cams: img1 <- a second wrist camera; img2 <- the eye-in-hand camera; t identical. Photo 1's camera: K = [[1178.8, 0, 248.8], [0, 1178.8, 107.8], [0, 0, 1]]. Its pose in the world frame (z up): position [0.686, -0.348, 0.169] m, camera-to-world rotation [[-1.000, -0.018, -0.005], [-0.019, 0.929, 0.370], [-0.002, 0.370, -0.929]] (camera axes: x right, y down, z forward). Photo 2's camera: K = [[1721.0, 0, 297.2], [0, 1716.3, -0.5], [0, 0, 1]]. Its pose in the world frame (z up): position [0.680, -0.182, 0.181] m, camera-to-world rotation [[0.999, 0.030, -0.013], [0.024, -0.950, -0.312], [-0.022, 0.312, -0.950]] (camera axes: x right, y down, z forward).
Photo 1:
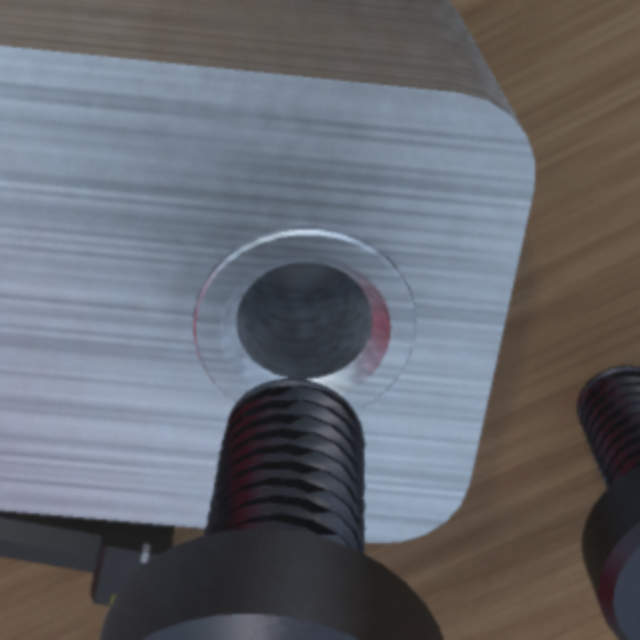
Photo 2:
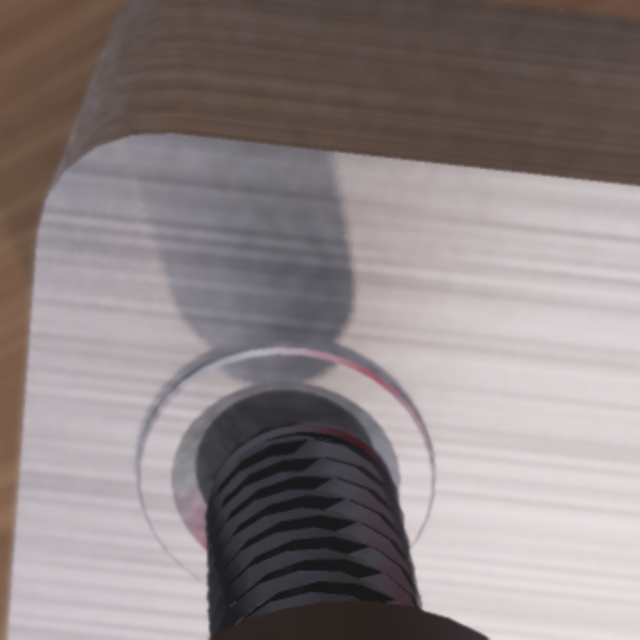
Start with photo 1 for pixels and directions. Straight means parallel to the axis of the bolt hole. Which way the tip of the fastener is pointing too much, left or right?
It points too much to the right.

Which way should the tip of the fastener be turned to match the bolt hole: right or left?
Left

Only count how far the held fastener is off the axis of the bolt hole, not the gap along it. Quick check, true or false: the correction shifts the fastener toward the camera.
True

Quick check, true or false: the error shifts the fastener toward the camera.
False

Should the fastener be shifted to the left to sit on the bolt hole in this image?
No

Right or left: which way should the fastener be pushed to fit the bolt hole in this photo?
It should be pushed to the right.
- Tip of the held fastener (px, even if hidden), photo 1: (294, 433)
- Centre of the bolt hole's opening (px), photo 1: (305, 331)
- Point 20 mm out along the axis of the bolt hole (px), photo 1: (313, 436)
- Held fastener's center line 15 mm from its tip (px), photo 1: (285, 527)
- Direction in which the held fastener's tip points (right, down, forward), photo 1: [0.09, -0.37, 0.93]
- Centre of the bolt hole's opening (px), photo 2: (285, 482)
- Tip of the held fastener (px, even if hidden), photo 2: (301, 500)
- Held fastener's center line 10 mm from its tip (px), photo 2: (310, 577)
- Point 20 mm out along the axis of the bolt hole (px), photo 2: (278, 630)
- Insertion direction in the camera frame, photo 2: [0.02, -0.31, 0.95]
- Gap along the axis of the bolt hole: 11.5 mm
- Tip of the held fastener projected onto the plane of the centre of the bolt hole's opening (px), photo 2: (304, 423)
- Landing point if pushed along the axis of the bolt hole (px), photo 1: (291, 374)

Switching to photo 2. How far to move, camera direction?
6.1 mm away from the camera.

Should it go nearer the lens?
No
